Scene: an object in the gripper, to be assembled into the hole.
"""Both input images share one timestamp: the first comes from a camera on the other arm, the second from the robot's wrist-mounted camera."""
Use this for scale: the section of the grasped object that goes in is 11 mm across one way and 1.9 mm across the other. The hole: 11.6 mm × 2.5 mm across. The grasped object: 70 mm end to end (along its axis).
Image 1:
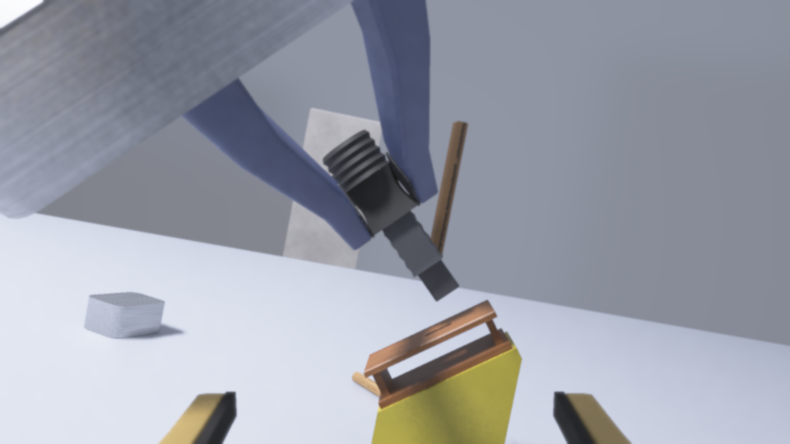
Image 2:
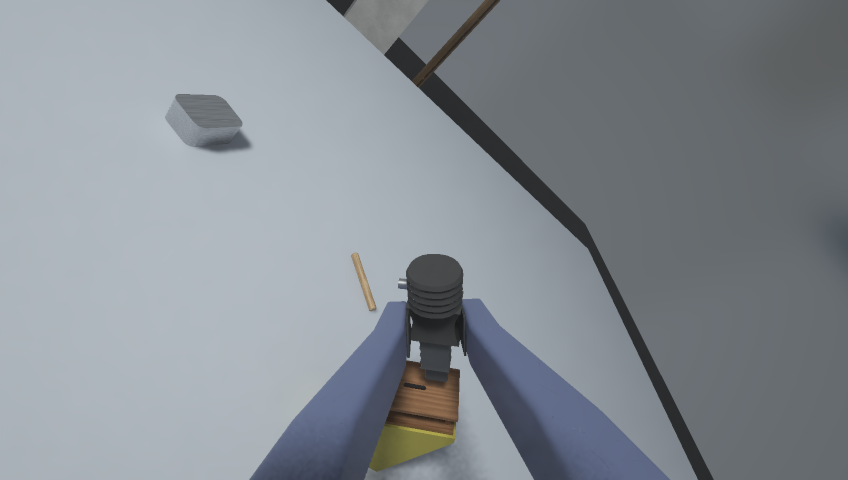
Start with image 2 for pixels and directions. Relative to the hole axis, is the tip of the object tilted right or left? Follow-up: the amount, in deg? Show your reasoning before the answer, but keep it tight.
Tip at [436, 379]
50 mm back along its center line: [435, 306]
If it were straight, that would be at [455, 307]
The difference has a component of 19.7 px left
At about 2.5 px/mm, that's 19.7 / 2.5 = 7.9 mm
Its back end leans asin(7.9 / 50) = 9° that way, so its tip points right
=> Right, 9°
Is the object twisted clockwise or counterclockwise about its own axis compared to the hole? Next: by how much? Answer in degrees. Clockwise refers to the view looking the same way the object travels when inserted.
Clockwise, 4°
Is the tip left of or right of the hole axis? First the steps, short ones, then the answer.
Tip at [436, 379], hole at [414, 386]
Gap along the axis ≈ 11.0 mm
Pushed straight in, it lands at [433, 391]
Its miss has a component of 19.0 px right
Scale that way ≈ 2.01 px/mm
Offset = 19.0 / 2.01 = 9.5 mm
=> Right
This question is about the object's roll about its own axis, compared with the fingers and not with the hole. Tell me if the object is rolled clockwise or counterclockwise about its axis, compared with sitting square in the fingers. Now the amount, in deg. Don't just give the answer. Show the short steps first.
Across its tip, its midline runs from [426, 377] to [446, 380]
Square in the fingers, that would run from [425, 379] to [447, 378]
So it's rolled about 12° clockwise
=> Clockwise, 12°
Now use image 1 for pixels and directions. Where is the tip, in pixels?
[447, 294]
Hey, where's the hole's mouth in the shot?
[438, 329]
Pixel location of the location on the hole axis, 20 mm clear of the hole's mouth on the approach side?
[415, 283]
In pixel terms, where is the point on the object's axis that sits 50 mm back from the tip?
[373, 187]
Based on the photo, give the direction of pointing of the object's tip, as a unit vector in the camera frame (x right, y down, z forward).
[0.57, 0.82, 0.02]
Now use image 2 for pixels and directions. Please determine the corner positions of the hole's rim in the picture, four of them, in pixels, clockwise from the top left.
[404, 382], [426, 386], [425, 390], [403, 386]
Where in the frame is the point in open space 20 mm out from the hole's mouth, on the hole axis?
[419, 362]
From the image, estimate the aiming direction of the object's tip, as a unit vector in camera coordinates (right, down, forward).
[0.04, 0.80, 0.60]
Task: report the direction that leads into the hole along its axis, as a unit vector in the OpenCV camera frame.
[-0.12, 0.79, 0.60]
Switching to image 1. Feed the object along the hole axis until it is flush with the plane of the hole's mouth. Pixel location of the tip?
[460, 319]
